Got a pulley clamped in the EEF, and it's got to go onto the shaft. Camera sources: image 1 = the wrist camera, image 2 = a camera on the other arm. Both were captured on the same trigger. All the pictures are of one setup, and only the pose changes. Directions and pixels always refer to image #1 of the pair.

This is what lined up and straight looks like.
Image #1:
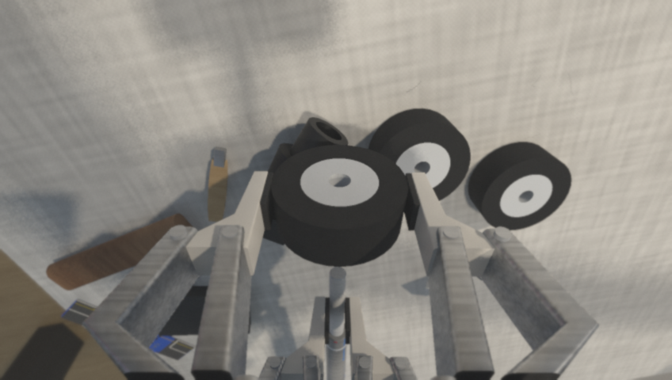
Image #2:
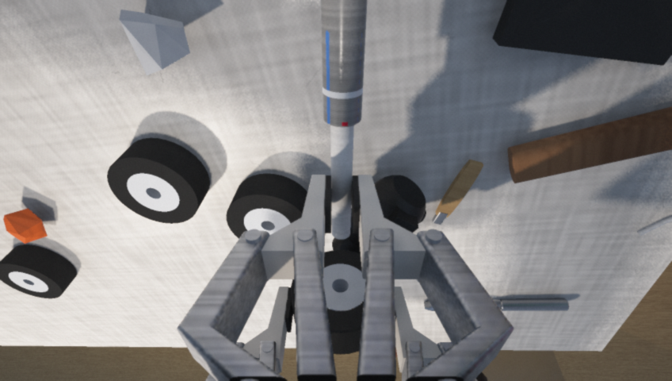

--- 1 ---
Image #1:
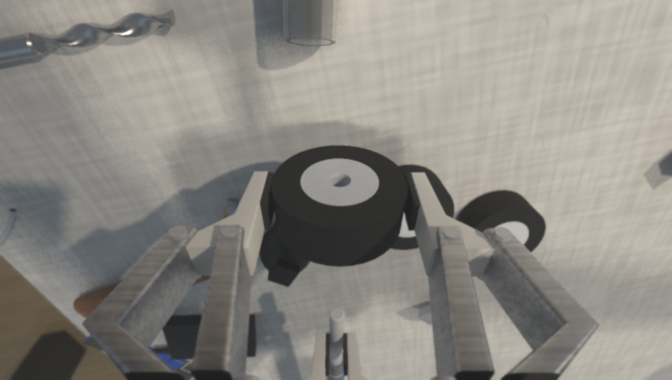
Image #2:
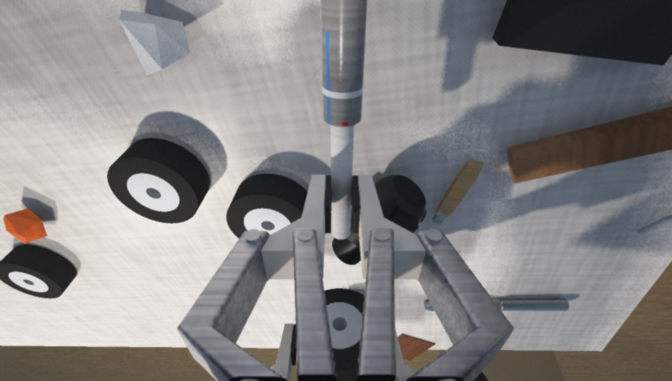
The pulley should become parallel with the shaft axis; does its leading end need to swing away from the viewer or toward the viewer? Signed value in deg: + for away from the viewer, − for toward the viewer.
0
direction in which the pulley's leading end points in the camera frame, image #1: [-0.01, 0.78, 0.62]

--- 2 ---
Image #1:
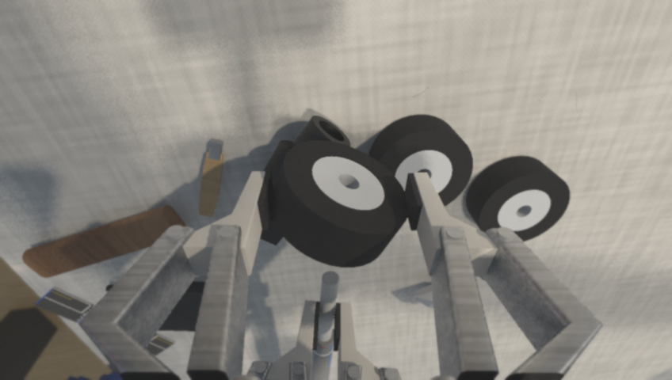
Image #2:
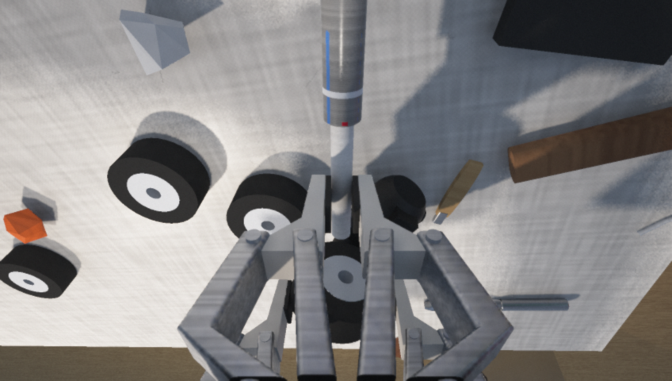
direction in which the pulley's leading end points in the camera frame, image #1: [-0.37, 0.72, 0.59]
